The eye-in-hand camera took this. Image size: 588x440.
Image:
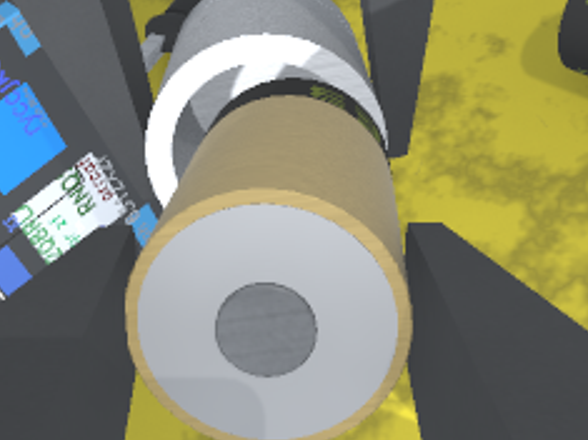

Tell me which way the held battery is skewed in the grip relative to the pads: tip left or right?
Right
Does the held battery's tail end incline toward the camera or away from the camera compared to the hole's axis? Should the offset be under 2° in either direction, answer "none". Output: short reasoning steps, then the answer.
Tip at (294, 171)
50 mm back along its center line: (273, 288)
If it were straight, that would be at (305, 318)
The difference has a component of 30.1 px toward the camera
At about 6.96 px/mm, that's 30.1 / 6.96 = 4.3 mm
Its tail end leans asin(4.3 / 50) = 5° that way, so its tip points away from the camera
So: Toward
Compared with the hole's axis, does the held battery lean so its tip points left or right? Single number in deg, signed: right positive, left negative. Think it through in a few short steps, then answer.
Tip at (294, 171)
50 mm back along its center line: (273, 288)
If it were straight, that would be at (305, 318)
The difference has a component of 30.5 px left
At about 8.0 px/mm, that's 30.5 / 8.0 = 3.8 mm
Its tail end leans asin(3.8 / 50) = 4° that way, so its tip points right
So: +4
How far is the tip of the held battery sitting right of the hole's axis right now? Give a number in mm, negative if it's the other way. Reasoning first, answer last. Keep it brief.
Tip at (294, 171), hole at (266, 154)
Gap along the axis ≈ 10.8 mm
Pushed straight in, it lands at (292, 149)
Its miss has a component of 26.1 px right
Scale that way ≈ 5.43 px/mm
Offset = 26.1 / 5.43 = 4.8 mm
So: +4.8
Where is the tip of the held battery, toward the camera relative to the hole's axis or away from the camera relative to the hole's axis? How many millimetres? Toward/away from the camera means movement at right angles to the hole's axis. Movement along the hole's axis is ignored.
Toward, 0.7 mm
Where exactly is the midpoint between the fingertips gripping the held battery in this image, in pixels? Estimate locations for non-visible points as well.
(271, 278)
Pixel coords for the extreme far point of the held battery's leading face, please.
(296, 258)
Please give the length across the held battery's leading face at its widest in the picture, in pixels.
189 px
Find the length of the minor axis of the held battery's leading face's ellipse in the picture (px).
180 px
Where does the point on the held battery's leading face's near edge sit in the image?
(291, 77)
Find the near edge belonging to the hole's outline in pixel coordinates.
(262, 61)
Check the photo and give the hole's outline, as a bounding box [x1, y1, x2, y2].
[172, 61, 361, 239]
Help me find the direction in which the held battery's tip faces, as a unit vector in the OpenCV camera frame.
[0.06, -0.34, 0.94]
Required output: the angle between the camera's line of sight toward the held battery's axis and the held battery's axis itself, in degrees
17°
